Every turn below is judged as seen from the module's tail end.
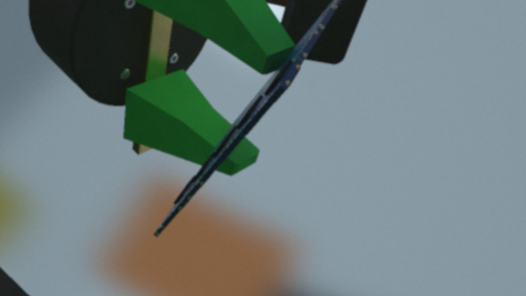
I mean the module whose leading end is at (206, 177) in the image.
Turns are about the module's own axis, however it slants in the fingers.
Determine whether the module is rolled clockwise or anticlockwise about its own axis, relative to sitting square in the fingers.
Anticlockwise
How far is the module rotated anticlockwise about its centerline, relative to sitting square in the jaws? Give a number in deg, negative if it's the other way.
+18.7
